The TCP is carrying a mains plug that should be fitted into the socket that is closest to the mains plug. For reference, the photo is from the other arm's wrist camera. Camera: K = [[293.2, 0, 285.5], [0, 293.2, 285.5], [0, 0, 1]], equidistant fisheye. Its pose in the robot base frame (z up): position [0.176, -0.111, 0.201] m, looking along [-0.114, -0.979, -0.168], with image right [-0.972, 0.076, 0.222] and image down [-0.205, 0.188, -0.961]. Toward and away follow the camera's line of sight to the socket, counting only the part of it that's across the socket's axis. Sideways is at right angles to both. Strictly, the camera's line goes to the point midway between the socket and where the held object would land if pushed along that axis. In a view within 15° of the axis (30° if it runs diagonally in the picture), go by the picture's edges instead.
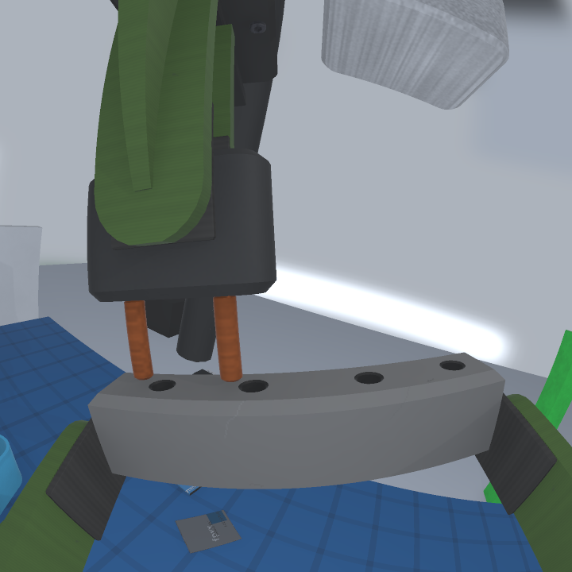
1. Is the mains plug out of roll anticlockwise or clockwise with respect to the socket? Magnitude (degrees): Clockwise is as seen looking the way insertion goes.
0°

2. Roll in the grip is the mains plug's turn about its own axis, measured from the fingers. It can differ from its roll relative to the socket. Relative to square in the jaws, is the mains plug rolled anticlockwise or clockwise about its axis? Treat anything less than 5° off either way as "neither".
neither

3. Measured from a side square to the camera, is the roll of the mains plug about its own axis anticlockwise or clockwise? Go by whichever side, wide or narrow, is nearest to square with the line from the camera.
clockwise

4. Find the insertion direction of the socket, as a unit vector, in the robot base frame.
[-0.27, 0.09, -0.96]

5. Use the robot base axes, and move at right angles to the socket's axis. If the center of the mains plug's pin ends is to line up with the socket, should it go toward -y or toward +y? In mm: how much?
0 mm

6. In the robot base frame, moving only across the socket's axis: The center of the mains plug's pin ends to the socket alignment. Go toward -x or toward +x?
-x

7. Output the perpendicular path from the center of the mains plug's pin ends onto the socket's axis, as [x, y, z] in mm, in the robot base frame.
[-3.9, 0.5, 1.2]

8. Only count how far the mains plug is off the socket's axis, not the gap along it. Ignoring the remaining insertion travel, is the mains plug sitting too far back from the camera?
Yes.

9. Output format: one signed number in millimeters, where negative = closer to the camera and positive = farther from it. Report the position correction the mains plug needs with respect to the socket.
-2

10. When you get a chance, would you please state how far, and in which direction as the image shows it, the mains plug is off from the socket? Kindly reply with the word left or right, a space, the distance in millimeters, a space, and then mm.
left 4 mm

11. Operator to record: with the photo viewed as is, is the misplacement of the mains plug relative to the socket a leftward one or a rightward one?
Leftward

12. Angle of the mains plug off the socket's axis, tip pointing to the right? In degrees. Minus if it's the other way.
-1

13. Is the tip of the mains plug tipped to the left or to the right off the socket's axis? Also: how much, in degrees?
left, 1°

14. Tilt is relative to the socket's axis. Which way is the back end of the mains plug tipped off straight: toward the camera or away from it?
The back end is tipped away from the camera.

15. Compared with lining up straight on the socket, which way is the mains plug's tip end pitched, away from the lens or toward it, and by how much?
Toward the lens, 3°
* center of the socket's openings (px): (205, 386)
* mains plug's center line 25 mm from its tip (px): (173, 251)
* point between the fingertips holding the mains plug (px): (177, 245)
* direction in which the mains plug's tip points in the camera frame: [0.06, 1.00, 0.05]
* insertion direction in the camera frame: [0.06, 0.99, 0.10]
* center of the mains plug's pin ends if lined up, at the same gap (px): (204, 379)
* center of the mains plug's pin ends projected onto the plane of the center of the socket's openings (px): (186, 385)
